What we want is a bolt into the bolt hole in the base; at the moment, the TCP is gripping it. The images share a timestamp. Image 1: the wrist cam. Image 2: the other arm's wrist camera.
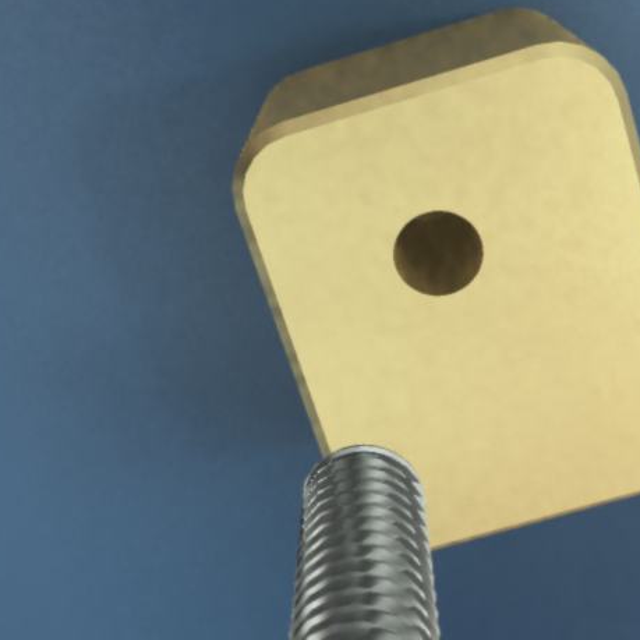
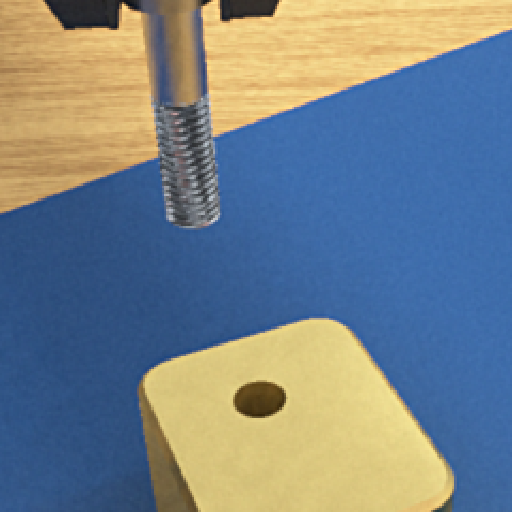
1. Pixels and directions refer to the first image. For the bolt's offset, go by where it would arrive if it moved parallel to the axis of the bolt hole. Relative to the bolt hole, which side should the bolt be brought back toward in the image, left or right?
Right
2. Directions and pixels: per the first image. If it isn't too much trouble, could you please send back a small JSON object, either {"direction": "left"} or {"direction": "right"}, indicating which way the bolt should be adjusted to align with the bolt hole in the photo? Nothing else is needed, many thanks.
{"direction": "right"}
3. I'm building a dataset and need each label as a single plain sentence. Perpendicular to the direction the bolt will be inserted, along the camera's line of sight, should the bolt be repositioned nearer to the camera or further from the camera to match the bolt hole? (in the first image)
It should be repositioned nearer to the camera.
